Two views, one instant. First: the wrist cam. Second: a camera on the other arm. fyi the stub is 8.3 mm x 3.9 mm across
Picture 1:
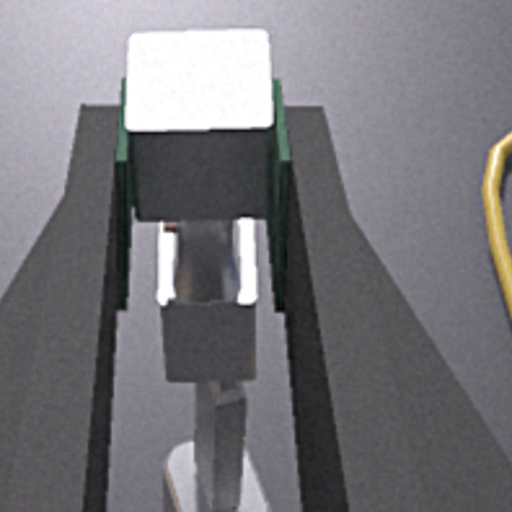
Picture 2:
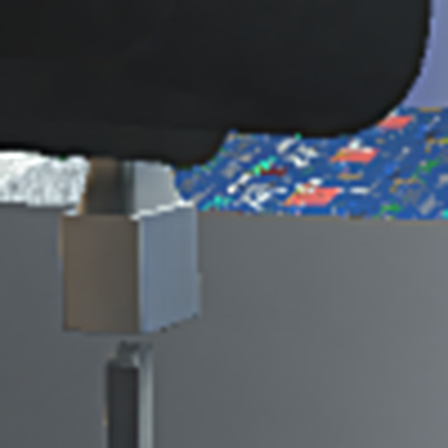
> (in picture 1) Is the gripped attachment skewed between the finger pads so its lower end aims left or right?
right
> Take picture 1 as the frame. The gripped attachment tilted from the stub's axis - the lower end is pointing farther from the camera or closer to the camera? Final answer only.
closer
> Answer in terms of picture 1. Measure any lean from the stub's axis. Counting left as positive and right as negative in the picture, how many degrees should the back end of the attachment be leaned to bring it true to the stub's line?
-3°
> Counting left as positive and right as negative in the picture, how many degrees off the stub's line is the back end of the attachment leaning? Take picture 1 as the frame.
3°
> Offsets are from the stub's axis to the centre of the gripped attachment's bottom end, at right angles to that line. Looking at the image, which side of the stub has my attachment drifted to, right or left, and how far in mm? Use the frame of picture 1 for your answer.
Left, 2 mm
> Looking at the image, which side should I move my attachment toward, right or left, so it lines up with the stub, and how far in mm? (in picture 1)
Right, 2 mm
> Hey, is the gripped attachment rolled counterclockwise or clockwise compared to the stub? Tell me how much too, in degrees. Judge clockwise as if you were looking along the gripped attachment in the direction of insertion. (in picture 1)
clockwise, 16°
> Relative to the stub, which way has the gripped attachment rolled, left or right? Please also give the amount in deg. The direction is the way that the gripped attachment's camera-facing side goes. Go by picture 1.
left, 16°
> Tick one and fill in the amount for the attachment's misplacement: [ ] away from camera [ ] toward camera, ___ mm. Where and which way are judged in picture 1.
Away from camera, 4 mm
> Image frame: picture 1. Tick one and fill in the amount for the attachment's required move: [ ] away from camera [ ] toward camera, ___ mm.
Toward camera, 4 mm
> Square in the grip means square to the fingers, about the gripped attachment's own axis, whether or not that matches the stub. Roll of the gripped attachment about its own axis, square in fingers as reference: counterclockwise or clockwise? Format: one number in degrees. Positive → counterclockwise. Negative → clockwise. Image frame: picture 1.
0
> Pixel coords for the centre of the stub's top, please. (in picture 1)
(221, 369)
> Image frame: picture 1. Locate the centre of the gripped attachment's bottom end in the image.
(210, 334)
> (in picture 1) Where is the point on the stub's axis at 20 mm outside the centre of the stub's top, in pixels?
(226, 259)
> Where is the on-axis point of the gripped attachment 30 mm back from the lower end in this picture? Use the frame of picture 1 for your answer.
(201, 148)
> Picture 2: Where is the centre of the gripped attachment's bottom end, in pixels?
(132, 323)
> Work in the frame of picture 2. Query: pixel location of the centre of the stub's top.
(129, 348)
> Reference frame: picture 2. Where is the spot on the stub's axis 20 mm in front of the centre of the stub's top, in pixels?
(127, 178)
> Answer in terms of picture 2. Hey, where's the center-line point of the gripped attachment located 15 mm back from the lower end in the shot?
(128, 196)
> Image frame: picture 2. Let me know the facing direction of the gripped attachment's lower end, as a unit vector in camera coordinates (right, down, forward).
[0.03, 0.99, 0.16]
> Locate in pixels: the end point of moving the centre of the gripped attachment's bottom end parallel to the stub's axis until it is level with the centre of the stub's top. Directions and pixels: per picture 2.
(132, 340)
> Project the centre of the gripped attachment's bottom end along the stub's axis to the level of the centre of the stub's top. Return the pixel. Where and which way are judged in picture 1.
(210, 345)
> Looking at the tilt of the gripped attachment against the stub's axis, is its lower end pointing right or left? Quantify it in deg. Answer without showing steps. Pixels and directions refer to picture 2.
right, 1°
